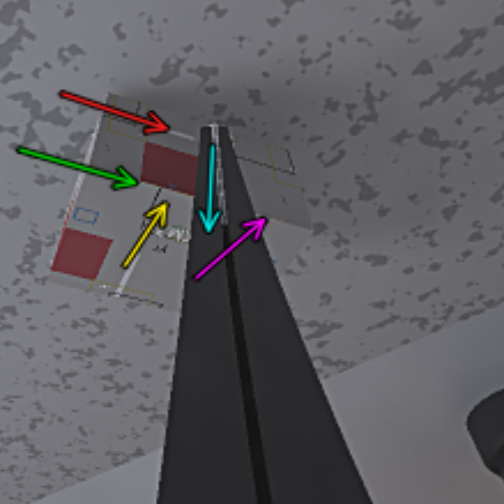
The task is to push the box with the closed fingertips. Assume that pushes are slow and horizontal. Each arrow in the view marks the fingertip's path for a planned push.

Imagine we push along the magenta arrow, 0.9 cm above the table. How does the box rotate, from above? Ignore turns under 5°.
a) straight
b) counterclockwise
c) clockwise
b
